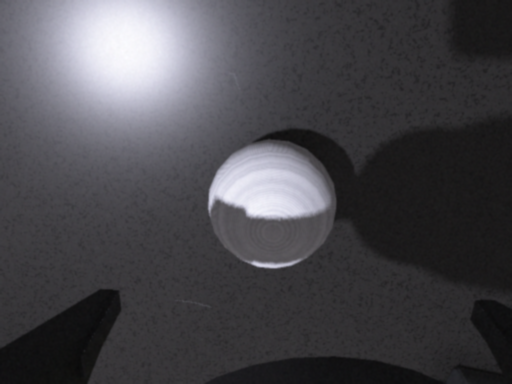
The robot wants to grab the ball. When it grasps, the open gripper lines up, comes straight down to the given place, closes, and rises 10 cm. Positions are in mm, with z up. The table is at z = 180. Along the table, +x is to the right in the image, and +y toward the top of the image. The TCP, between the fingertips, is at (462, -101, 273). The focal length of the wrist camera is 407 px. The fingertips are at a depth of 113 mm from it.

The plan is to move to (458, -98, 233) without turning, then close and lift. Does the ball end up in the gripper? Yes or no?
No
